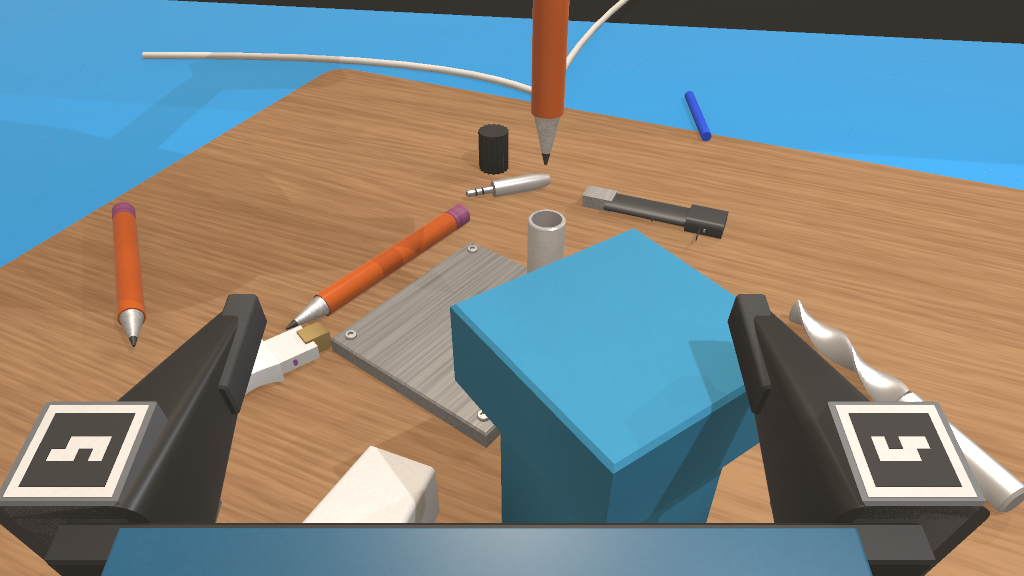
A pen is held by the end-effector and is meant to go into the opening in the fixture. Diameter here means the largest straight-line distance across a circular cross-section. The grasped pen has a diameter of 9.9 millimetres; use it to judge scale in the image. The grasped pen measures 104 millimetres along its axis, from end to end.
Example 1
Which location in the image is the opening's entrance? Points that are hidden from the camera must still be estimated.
(546, 219)

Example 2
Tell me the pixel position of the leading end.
(545, 164)

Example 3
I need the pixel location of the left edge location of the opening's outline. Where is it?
(531, 218)

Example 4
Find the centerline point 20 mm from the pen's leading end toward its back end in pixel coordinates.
(547, 104)

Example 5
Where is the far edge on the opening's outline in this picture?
(547, 210)

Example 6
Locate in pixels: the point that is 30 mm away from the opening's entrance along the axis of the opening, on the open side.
(549, 137)

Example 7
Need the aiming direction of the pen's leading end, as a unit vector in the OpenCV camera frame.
[0.00, 0.78, 0.62]

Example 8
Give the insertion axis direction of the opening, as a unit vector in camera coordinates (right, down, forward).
[0.00, 0.78, 0.62]

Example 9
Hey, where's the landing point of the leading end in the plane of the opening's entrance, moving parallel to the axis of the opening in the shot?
(543, 225)

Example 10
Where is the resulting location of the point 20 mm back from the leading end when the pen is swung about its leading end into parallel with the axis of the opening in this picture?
(547, 104)

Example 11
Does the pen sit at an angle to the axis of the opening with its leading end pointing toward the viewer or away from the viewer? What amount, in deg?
0°

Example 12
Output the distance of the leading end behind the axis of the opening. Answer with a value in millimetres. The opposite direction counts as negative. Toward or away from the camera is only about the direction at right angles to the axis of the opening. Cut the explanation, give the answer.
-3.9

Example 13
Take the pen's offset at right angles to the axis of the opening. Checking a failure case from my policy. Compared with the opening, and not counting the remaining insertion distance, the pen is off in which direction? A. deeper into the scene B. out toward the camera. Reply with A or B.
B

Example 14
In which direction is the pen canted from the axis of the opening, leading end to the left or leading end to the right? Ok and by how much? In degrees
0°

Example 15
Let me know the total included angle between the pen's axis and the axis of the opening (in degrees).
0°
